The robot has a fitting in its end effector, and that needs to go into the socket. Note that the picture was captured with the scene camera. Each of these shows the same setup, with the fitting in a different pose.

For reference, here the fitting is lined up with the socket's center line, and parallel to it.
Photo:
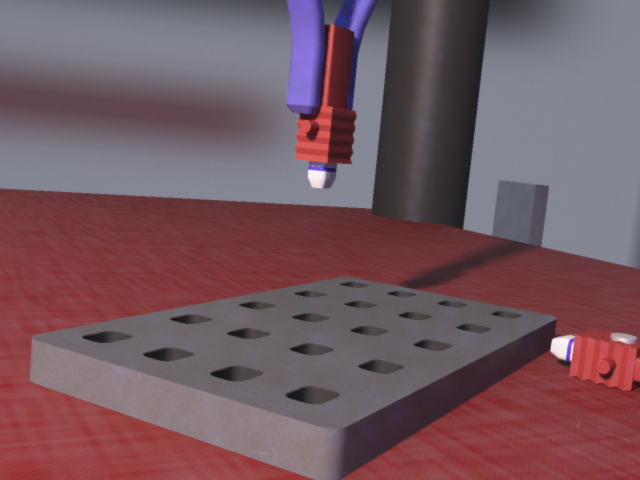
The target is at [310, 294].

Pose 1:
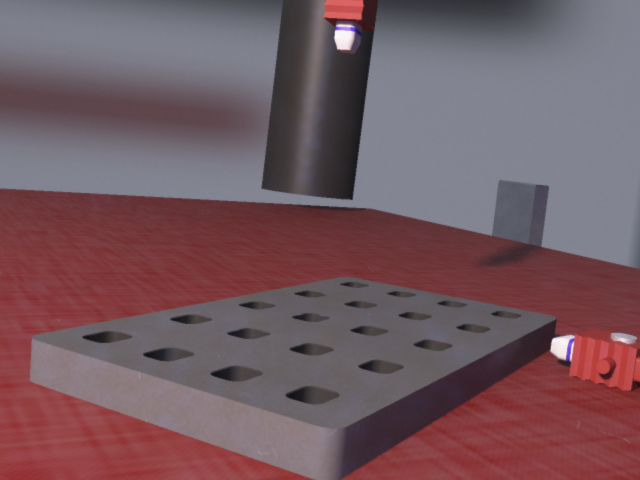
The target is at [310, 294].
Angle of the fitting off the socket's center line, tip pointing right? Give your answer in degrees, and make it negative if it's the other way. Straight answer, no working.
-1

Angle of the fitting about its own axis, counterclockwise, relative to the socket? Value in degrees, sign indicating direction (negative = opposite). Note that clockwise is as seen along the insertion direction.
13

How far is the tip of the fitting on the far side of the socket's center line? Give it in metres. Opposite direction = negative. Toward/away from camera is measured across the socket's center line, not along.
-0.0019
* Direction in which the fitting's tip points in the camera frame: [-0.12, 0.99, 0.06]
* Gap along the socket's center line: 0.0664 m

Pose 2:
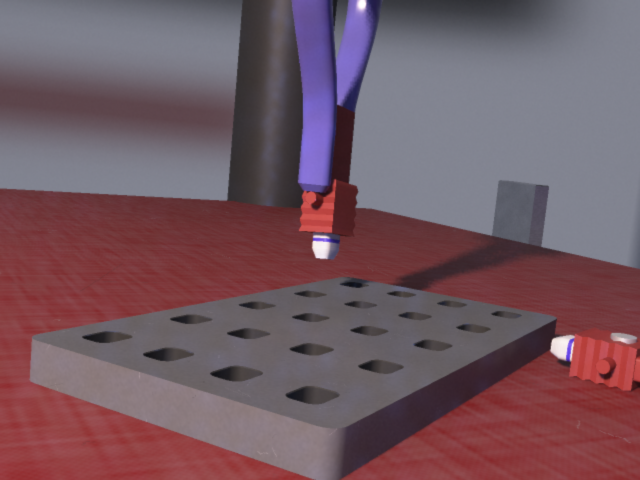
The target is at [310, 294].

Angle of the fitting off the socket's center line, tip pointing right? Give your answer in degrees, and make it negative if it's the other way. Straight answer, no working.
0

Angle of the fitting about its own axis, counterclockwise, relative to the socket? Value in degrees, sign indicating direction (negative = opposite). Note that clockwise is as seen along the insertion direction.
1

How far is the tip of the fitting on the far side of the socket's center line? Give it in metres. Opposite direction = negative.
0.0046

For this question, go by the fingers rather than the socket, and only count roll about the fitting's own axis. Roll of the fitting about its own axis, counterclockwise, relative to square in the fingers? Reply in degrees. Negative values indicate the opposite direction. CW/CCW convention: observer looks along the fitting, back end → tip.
-16
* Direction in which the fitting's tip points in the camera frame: [-0.09, 1.00, -0.04]
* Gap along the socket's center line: 0.0096 m

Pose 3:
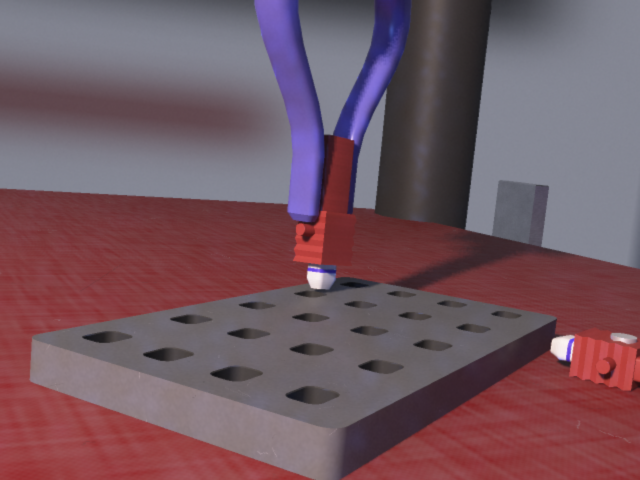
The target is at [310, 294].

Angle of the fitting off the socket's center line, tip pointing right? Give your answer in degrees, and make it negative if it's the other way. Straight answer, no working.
0

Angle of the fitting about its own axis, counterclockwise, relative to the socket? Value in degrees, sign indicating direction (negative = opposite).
-11

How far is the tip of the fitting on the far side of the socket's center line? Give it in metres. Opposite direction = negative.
0.0040

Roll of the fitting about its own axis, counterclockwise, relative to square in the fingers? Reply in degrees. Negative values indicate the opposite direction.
-10
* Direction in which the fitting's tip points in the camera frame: [-0.10, 1.00, 0.01]
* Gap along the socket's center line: 0.0011 m

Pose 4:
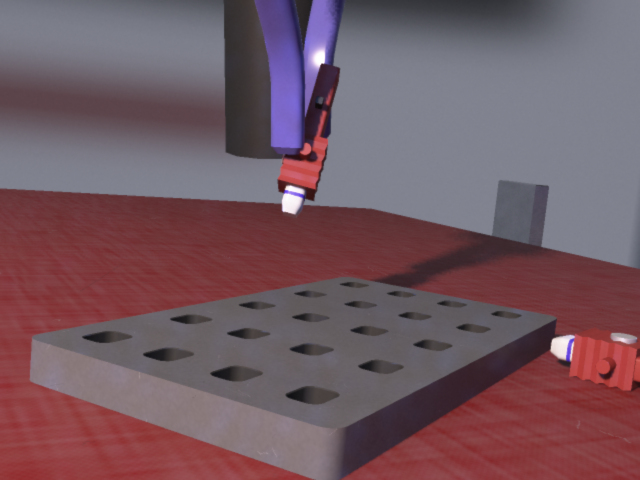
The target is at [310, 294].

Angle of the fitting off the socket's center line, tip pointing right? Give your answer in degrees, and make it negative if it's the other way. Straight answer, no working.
-10

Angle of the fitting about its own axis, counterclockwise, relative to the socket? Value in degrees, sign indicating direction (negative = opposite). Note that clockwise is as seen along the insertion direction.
29

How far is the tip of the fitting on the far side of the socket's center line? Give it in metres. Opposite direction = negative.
-0.0005

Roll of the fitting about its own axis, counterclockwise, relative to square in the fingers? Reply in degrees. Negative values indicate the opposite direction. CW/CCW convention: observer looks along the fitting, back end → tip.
11
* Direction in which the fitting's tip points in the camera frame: [-0.26, 0.95, -0.19]
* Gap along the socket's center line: 0.0215 m

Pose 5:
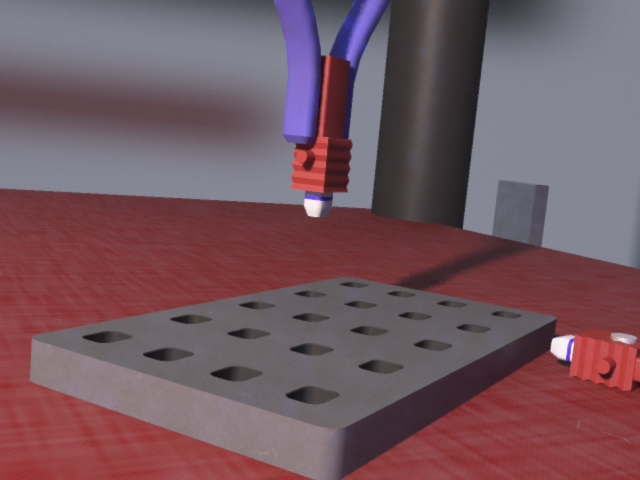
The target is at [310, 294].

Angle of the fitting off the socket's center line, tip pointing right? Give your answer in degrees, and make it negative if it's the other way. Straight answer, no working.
0

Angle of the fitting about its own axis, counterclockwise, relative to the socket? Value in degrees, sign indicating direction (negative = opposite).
0

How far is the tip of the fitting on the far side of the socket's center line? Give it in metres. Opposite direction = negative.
0.0002

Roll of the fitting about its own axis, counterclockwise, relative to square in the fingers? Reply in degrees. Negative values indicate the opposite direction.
0
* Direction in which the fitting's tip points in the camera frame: [-0.09, 0.99, 0.12]
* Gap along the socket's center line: 0.0218 m

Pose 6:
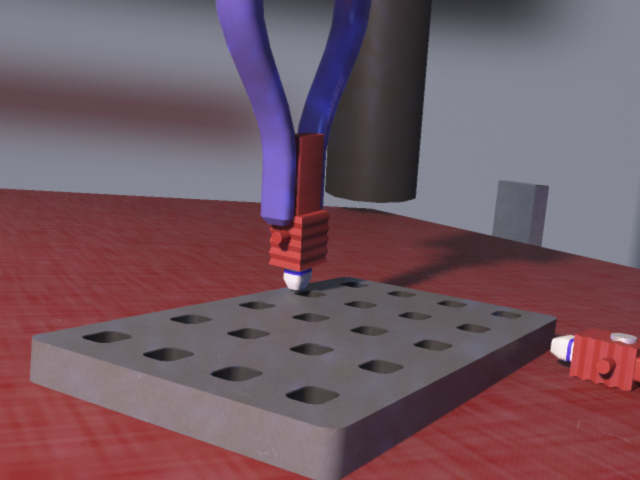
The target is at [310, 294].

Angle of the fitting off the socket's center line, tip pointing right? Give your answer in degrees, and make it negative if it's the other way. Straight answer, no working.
2

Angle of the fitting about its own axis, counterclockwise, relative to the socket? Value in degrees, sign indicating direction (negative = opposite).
-2

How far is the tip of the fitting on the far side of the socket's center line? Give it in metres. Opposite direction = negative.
0.0024

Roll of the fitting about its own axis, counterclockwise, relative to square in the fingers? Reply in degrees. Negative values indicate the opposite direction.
-7
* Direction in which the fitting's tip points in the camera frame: [-0.05, 0.97, 0.23]
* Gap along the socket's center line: 0.0011 m

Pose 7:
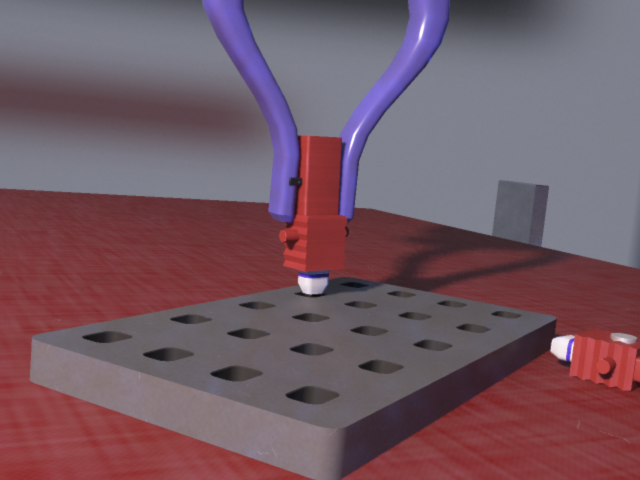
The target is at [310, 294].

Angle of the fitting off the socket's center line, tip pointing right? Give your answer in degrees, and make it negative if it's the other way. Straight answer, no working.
3

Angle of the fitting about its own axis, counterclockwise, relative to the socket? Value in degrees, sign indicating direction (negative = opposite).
-23

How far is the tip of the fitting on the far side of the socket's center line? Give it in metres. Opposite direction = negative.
-0.0018

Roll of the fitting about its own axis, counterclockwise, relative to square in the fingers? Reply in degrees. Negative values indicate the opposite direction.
9
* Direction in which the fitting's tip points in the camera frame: [-0.05, 0.99, 0.11]
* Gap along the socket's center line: 0.0008 m
